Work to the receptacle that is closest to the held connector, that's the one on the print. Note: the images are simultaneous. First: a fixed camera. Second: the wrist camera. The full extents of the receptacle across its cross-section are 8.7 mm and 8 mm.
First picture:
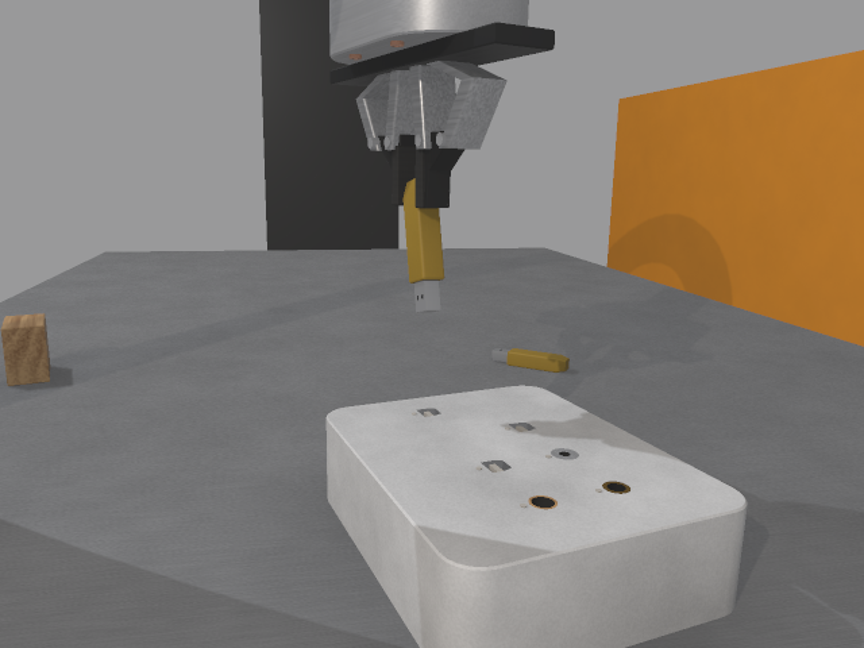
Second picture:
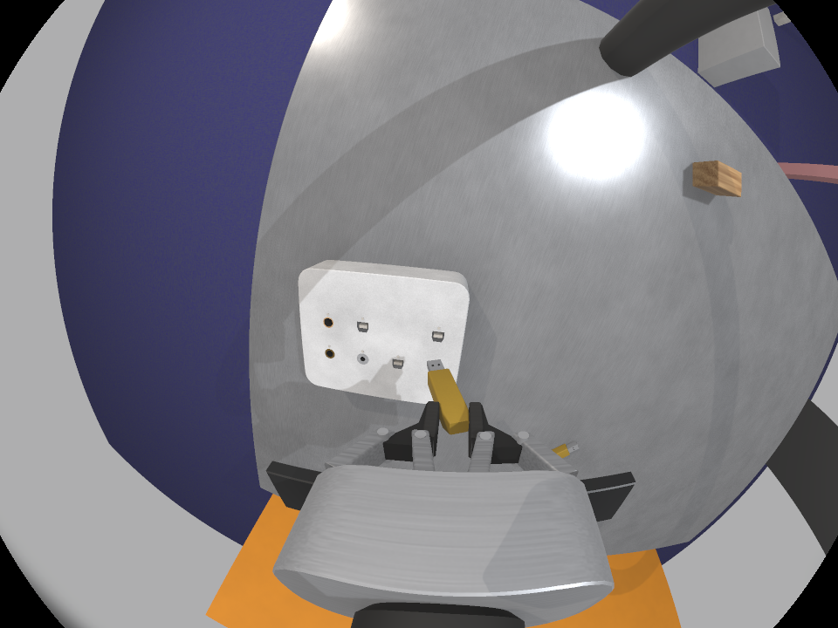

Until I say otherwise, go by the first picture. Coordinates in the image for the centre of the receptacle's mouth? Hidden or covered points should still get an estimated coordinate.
(429, 412)

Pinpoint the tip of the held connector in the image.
(429, 311)

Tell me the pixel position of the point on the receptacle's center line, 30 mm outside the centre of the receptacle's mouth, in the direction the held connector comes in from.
(430, 340)

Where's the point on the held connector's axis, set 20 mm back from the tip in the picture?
(425, 261)

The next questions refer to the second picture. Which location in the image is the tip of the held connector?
(433, 365)

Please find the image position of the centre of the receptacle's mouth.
(437, 336)

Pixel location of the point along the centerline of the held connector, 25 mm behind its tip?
(444, 391)

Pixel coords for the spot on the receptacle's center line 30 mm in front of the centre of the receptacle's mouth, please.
(434, 356)

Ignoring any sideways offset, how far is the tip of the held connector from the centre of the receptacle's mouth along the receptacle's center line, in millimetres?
42 mm

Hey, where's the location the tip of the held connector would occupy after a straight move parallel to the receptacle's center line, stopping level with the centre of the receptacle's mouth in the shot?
(438, 335)

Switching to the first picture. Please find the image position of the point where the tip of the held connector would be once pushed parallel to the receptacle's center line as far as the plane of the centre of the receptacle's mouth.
(427, 412)

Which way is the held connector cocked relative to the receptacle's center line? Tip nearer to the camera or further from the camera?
Nearer

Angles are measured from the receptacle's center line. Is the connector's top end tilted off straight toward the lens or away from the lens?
Away from the lens, 16 degrees.

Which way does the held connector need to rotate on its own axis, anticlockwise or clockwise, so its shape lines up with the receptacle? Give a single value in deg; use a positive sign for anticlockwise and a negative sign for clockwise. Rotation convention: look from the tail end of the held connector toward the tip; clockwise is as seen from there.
-7

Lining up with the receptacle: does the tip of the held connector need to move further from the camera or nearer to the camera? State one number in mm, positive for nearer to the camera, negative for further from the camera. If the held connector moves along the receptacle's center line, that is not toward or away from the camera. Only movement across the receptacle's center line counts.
0

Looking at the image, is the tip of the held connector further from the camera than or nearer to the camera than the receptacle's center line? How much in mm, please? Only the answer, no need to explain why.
0 mm

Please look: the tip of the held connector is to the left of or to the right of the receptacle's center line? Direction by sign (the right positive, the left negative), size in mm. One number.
-1

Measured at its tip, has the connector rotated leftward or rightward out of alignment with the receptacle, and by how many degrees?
Rightward, 5°
